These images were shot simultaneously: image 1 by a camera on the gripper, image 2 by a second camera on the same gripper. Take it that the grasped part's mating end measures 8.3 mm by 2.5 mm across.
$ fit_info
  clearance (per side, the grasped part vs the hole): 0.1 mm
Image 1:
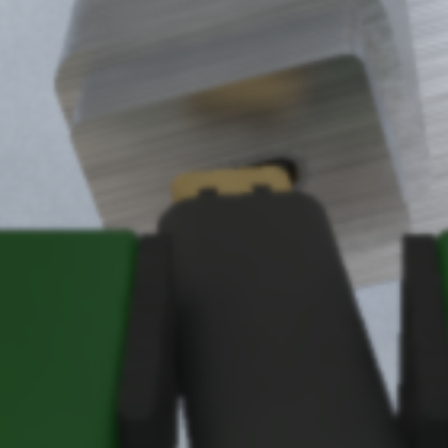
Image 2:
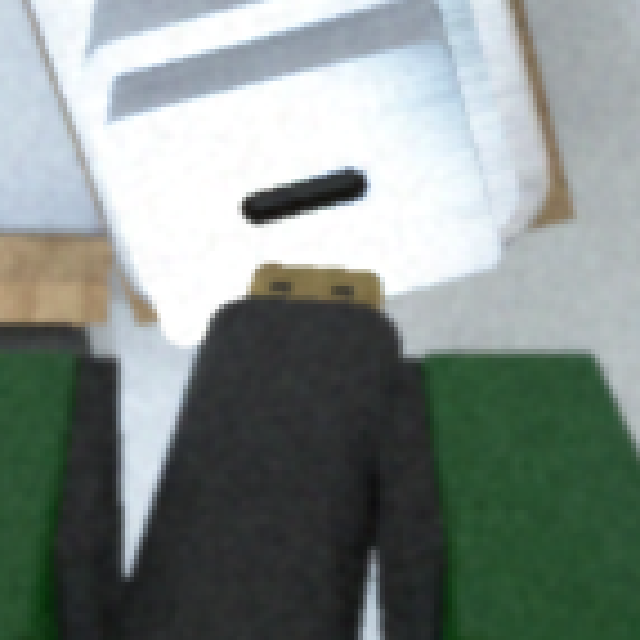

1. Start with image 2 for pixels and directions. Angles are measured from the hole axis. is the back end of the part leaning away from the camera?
yes

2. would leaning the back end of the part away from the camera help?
no

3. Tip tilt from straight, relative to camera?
2° toward the camera.

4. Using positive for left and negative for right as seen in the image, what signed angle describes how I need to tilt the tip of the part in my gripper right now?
8°

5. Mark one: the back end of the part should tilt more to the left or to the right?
right

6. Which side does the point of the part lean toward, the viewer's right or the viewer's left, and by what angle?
The viewer's right, 8°

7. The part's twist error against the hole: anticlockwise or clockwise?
The twist error is clockwise.

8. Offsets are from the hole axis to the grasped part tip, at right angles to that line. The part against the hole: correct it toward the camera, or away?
toward the camera

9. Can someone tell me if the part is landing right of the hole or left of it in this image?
It's landing right of it.

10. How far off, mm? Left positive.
-0.6 mm
